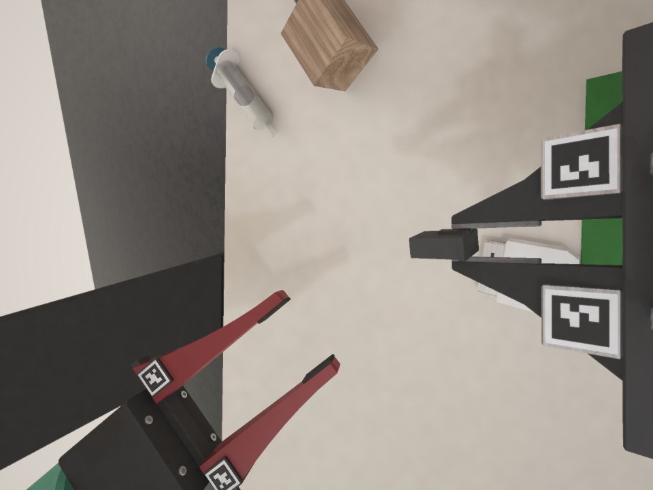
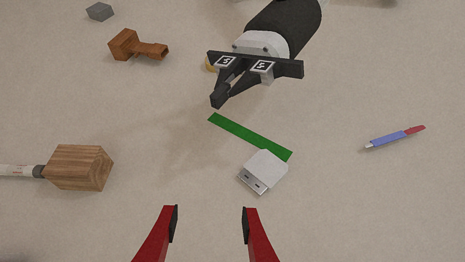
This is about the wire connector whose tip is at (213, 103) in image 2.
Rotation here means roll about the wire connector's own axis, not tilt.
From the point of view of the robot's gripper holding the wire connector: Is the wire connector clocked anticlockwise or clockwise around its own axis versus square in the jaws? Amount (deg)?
13° anticlockwise
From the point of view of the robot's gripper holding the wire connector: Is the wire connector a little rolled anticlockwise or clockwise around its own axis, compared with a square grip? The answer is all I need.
Anticlockwise
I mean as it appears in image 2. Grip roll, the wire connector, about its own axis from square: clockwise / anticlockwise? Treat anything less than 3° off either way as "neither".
Clockwise
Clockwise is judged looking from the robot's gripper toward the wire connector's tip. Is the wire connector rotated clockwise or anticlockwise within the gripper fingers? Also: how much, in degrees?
13° anticlockwise
